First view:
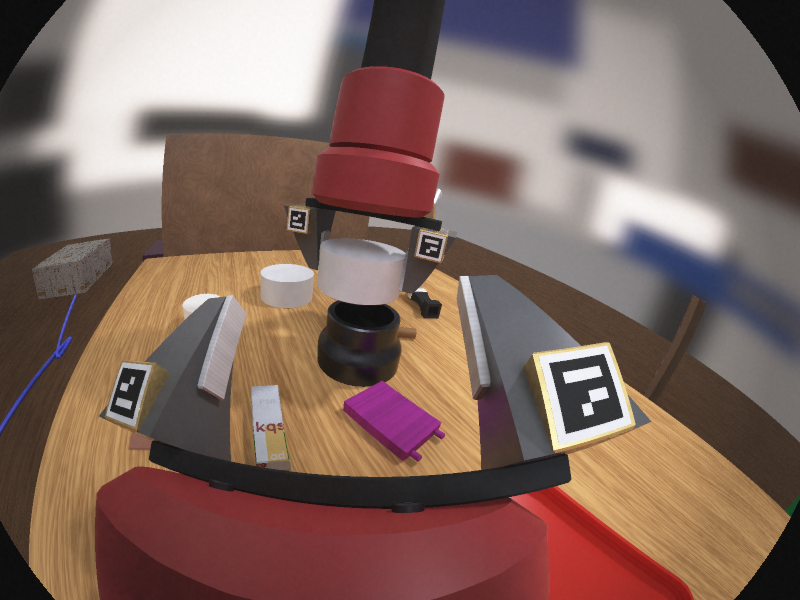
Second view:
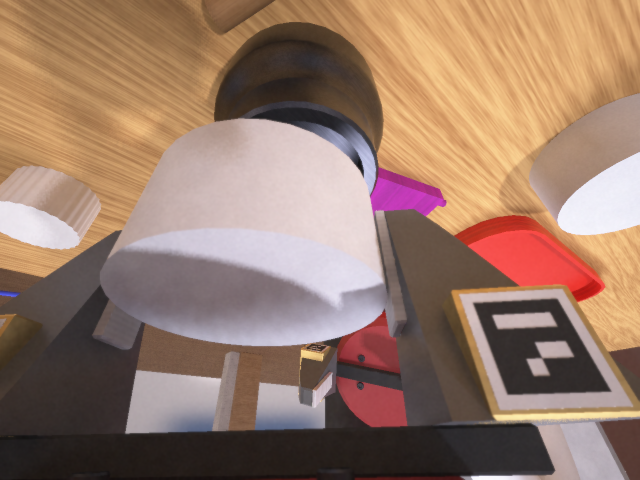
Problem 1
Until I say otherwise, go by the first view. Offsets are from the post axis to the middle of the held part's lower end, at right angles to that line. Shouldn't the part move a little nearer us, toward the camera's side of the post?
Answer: Yes

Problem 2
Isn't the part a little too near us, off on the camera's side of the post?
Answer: No

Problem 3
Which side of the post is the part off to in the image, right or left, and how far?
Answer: Left, 6.7 mm

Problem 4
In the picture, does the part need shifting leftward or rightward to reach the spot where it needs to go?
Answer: It needs shifting rightward.

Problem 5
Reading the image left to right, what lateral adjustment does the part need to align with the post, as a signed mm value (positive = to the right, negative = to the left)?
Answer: +6.7 mm
